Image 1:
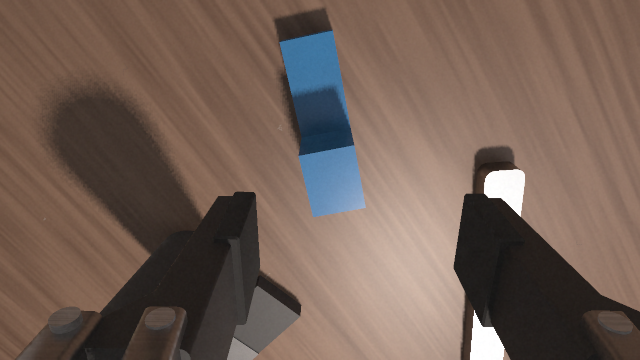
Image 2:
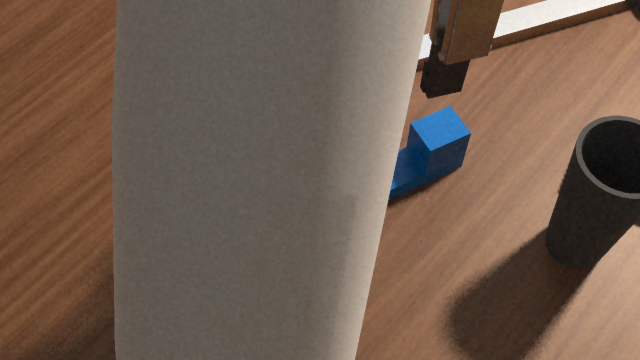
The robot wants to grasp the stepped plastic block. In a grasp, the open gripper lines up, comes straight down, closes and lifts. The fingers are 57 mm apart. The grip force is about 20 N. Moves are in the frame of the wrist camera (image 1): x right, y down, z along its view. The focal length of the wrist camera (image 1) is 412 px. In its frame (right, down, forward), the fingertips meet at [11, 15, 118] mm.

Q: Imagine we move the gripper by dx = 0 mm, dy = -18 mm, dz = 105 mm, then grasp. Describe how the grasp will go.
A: It's held firmly, and lifts cleanly.

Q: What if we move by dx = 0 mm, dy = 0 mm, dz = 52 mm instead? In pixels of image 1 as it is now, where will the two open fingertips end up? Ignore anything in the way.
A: [277, 215] and [416, 216]

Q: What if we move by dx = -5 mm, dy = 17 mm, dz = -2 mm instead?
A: [238, 293] and [440, 295]

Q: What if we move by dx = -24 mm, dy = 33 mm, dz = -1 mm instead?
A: [174, 348] and [375, 350]
